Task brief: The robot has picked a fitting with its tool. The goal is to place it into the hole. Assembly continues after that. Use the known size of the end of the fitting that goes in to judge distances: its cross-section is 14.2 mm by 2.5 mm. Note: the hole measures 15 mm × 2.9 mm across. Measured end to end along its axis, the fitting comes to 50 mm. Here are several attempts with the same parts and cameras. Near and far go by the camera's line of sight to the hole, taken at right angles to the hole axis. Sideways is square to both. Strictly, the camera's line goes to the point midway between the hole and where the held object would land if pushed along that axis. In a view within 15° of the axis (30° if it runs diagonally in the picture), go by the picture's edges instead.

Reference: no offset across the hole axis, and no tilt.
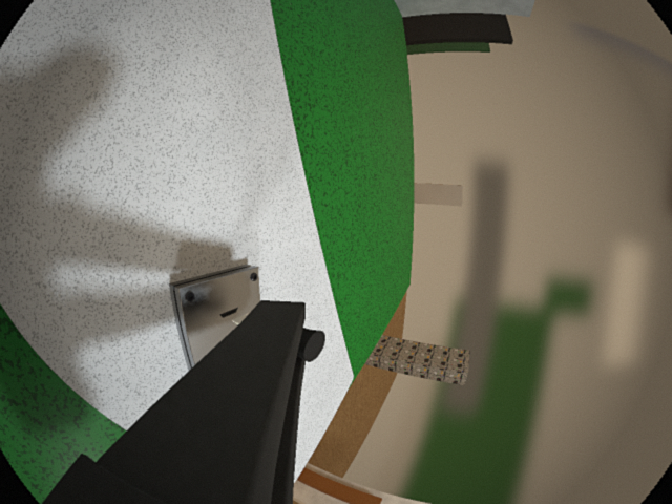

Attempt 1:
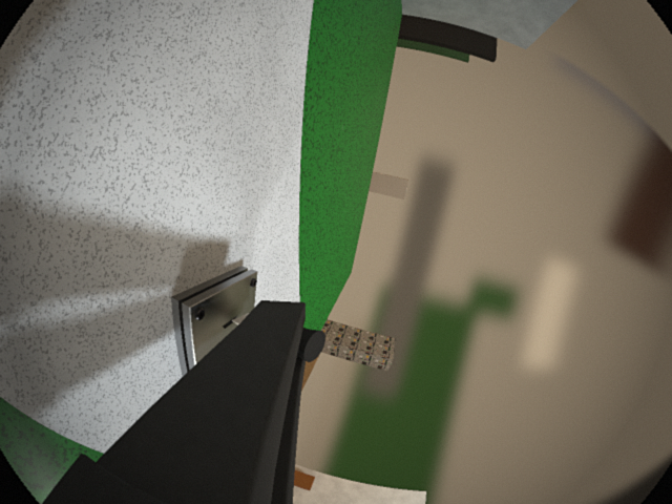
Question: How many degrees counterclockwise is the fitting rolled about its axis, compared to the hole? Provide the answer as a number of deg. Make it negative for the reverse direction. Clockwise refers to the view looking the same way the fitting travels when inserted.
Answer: 0
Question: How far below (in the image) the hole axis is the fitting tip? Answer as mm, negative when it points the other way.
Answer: -4.9
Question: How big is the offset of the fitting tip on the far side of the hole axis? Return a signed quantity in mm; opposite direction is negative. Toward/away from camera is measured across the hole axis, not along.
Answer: 4.6
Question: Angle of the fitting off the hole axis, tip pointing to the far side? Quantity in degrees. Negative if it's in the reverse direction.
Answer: 18
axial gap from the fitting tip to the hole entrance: 3.1 mm

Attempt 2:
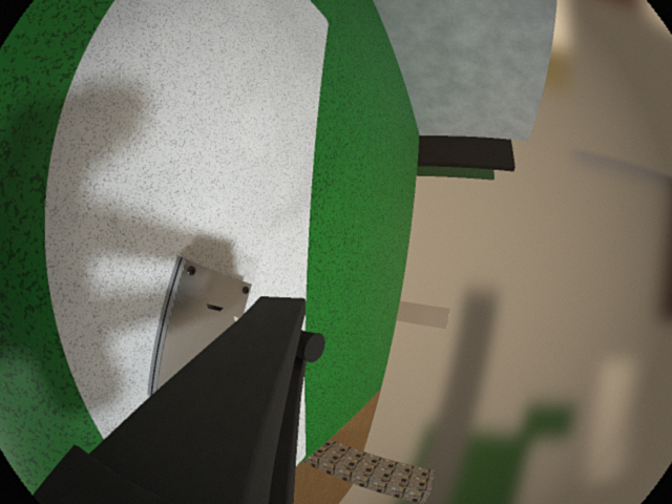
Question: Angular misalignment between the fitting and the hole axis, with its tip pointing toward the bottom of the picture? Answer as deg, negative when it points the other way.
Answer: 0
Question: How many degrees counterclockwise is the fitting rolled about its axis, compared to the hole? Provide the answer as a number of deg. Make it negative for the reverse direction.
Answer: 0
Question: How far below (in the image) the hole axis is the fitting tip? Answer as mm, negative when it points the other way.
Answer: 0.0
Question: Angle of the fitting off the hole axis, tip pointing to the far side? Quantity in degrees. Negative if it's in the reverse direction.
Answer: 0
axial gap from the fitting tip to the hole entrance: 26.7 mm

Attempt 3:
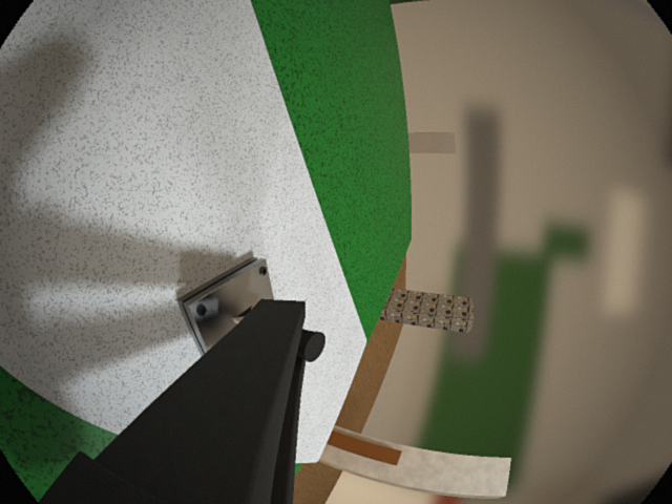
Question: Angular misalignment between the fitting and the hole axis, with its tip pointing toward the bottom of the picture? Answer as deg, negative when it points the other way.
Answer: -1
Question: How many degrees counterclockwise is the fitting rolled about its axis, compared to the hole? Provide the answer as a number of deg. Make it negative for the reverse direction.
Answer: -25
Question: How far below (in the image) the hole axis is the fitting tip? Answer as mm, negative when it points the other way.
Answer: 3.3
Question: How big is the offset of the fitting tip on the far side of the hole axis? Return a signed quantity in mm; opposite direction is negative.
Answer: -1.2
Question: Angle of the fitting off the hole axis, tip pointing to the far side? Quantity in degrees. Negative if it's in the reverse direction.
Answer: 1
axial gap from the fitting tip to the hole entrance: 0.3 mm

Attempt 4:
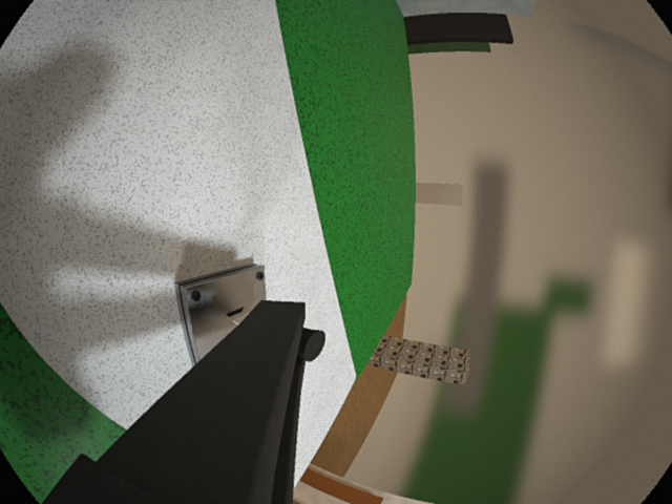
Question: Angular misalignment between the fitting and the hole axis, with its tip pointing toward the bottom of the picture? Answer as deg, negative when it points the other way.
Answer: 0
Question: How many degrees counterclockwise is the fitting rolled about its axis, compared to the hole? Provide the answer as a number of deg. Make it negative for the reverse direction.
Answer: 0
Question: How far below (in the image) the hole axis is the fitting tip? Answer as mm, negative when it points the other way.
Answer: 1.8
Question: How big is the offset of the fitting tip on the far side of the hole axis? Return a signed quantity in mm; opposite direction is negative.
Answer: -0.9
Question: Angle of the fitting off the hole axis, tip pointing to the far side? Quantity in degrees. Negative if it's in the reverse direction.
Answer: 0
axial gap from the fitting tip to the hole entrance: 7.2 mm

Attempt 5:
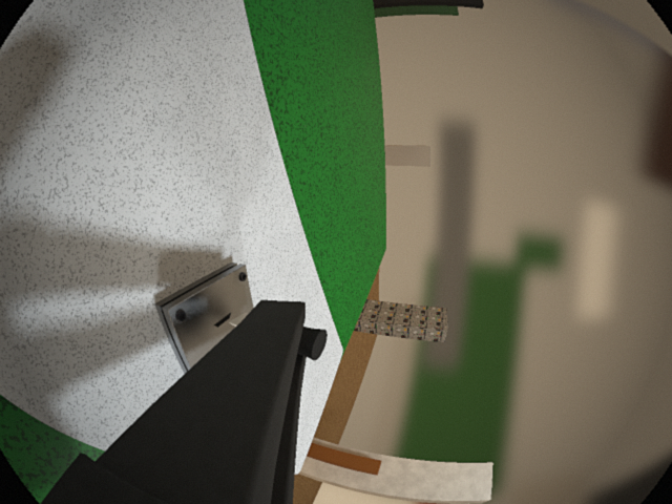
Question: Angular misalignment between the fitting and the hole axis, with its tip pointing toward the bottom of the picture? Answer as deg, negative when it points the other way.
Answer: -2
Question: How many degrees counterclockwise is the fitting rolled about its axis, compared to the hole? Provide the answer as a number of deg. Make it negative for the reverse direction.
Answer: -9
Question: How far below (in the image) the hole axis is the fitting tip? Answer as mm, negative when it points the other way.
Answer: -3.2
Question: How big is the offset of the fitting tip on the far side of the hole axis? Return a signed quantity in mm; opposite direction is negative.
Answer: 3.7
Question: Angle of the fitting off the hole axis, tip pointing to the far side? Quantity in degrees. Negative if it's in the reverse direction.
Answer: -1
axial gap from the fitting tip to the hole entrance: 6.3 mm

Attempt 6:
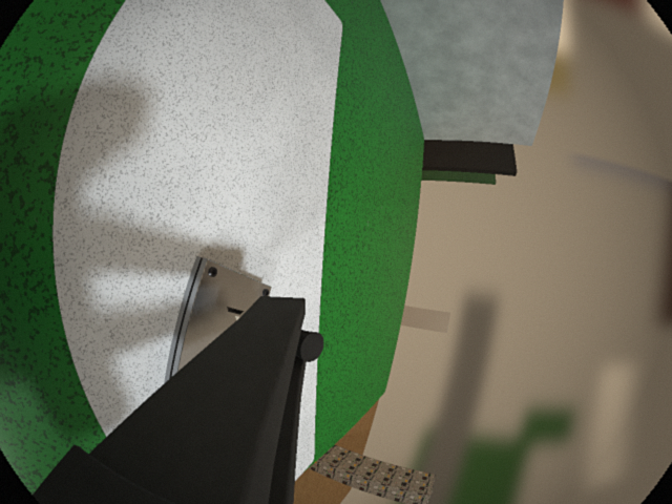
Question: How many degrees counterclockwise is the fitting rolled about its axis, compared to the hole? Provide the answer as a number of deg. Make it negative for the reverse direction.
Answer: 0
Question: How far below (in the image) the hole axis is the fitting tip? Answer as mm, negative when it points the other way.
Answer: 2.8
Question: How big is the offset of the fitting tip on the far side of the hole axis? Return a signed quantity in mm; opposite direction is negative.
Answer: -1.8
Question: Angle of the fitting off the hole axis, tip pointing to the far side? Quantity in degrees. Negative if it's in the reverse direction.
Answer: 4
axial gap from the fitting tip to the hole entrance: 11.5 mm

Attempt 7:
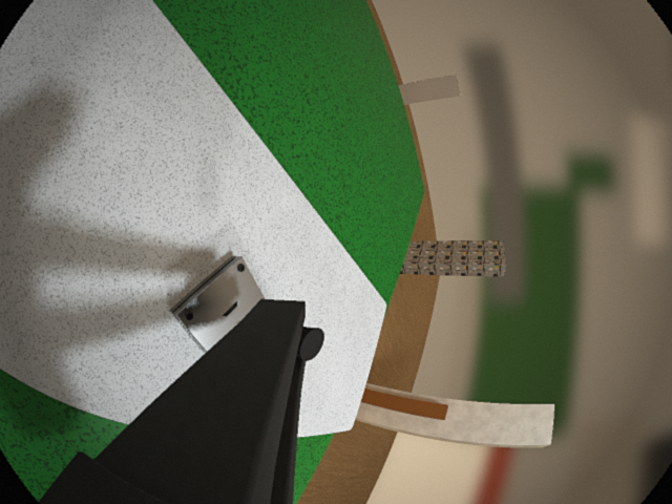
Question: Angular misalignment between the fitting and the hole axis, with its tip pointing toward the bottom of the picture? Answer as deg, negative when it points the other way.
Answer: -2
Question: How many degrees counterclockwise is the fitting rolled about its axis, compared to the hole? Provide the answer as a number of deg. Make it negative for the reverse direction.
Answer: -18
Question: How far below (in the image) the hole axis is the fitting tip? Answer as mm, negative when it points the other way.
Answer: 3.5
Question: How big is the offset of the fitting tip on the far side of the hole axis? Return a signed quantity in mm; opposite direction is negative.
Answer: -3.5
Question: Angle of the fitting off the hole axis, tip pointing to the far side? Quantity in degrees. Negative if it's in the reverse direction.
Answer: -2
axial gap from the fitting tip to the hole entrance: 19.9 mm
